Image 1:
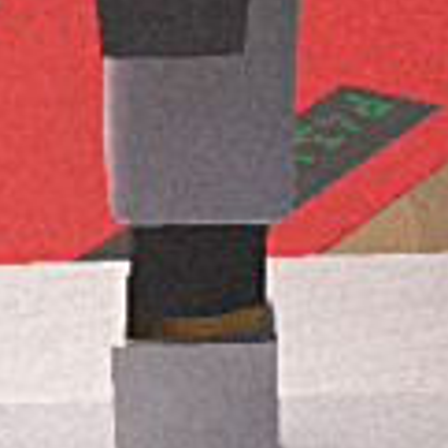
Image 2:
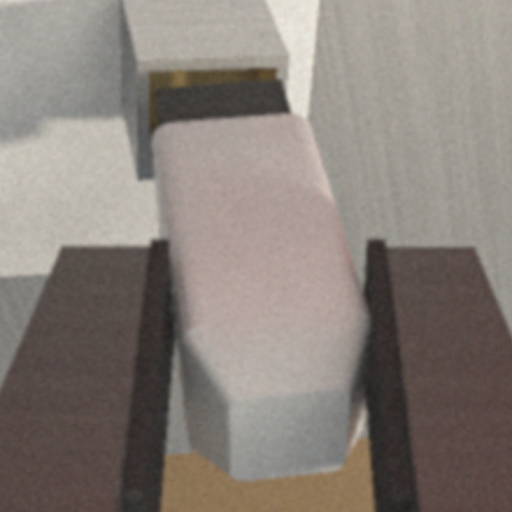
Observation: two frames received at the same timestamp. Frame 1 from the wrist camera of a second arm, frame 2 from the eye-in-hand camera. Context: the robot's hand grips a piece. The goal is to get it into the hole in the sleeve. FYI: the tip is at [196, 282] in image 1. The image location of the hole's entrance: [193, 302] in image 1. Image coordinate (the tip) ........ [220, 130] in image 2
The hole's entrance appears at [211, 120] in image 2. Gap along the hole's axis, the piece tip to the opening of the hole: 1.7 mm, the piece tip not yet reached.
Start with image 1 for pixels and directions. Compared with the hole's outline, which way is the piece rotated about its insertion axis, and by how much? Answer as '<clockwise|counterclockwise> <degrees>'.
counterclockwise 4
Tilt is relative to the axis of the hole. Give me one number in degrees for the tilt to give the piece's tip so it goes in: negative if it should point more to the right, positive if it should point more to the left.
-3°
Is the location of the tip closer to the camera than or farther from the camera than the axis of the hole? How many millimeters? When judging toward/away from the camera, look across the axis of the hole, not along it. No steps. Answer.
Farther, 1 mm
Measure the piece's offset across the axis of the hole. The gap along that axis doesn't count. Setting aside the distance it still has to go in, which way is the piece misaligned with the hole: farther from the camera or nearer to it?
Farther
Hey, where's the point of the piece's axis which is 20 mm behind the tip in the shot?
[198, 75]
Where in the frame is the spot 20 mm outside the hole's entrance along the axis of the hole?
[185, 94]
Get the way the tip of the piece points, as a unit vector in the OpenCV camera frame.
[-0.05, 0.84, 0.54]
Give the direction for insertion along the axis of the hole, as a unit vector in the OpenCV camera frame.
[0.00, 0.86, 0.51]
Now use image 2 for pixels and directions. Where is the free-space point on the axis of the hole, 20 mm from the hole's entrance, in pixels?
[244, 224]
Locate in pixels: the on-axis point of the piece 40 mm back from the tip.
[278, 389]
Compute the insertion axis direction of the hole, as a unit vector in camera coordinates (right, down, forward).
[-0.19, -0.64, 0.74]
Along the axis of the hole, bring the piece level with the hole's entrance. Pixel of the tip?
[217, 122]
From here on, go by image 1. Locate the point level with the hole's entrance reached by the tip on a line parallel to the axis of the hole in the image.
[196, 299]
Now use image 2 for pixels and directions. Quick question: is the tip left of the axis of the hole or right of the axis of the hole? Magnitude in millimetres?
Right, 1 mm
